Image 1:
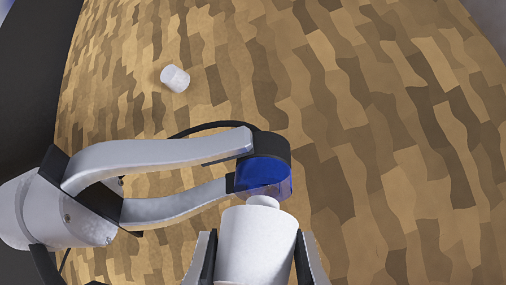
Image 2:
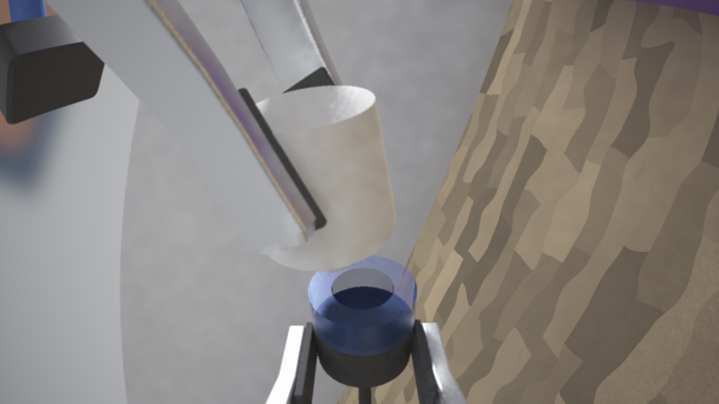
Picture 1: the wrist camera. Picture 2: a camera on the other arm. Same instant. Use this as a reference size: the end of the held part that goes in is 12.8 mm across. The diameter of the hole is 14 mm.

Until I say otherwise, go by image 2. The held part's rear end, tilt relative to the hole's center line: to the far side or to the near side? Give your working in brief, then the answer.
If it were straight, the held part would be seen about 54° from end-on
It's seen about 50° from end-on
Its rear end leans 54 - 50 = 4° to the near side, so its tip points to the far side
Answer: near side
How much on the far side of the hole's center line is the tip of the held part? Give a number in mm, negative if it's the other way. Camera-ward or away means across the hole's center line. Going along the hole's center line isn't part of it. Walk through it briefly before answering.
Image 2: tip at (333, 253), hole at (362, 287)
Image 1: tip at (262, 203), hole at (262, 192)
Let g be the gap along the axis, d the offset away from image 2's camera, and s the offset to the right in image 2
s ≈ -6.0 mm
In image 2 it looks 7.5 mm out along the axis: 0.75 g + 0.67 d + 0.03 s = 7.5
In image 1 it looks 4.2 mm out along the axis: 0.89 g - 0.16 d + 0.43 s = 4.2
Solving: g = 8.1 mm, d = 2.4 mm
Answer: +2.4
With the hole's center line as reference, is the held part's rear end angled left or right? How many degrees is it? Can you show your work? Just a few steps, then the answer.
Tip at (333, 253)
30 mm back along its center line: (308, 121)
If it were straight, that would be at (324, 116)
The difference has a component of 15.3 px left
At about 5.66 px/mm, that's 15.3 / 5.66 = 2.7 mm
Its rear end leans asin(2.7 / 30) = 5° that way, so its tip points right
Answer: left, 5 degrees
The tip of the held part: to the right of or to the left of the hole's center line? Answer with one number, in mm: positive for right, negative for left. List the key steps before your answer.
Tip at (333, 253), hole at (362, 287)
Gap along the axis ≈ 8.1 mm
Pushed straight in, it lands at (335, 281)
Its miss has a component of 26.6 px left
Scale that way ≈ 4.43 px/mm
Offset = 26.6 / 4.43 = 6.0 mm
Answer: -6.0
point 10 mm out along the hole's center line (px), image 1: (262, 214)
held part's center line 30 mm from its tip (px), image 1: (250, 281)
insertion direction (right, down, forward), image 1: [0.05, -0.78, 0.62]
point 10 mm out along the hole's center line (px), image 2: (361, 251)
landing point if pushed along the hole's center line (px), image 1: (263, 184)
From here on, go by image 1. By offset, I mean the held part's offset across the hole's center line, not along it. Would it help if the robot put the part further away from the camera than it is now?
Yes
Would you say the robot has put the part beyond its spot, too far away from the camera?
No
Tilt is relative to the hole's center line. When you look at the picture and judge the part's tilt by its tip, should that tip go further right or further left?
The tip should go further left.
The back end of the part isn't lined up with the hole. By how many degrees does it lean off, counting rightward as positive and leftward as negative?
-6°
